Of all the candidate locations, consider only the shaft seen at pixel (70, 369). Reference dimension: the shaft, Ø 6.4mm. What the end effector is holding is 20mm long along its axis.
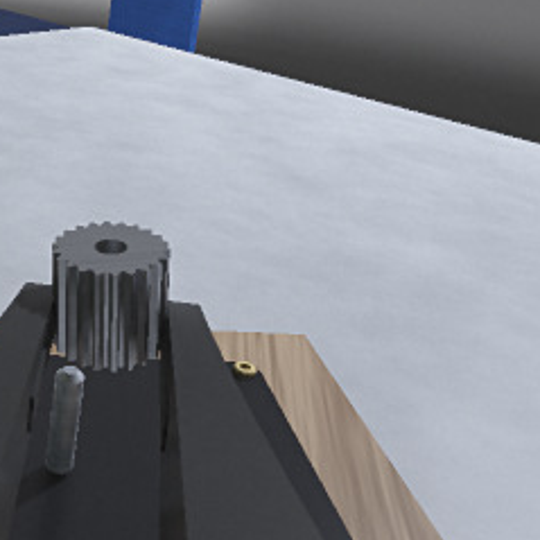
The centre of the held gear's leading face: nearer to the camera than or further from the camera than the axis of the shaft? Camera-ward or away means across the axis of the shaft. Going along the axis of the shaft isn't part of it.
nearer
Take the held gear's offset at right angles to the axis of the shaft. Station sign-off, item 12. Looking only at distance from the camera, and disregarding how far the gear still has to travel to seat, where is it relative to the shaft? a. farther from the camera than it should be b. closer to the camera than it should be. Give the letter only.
b
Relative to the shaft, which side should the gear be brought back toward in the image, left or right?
Left
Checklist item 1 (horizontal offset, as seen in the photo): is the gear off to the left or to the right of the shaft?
Right
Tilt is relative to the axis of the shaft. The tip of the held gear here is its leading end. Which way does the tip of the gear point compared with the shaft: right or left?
Right
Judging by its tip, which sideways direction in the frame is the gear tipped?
Right
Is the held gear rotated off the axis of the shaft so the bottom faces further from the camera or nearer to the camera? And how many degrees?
2 degrees further
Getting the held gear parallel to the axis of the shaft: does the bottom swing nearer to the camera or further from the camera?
nearer
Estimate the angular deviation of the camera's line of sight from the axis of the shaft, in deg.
58
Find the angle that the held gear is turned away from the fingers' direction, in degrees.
86
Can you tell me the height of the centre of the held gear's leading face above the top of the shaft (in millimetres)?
16.5
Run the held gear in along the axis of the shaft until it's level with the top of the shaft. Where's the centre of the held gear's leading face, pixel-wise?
[99, 408]
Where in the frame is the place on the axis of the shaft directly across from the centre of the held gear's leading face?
[79, 303]
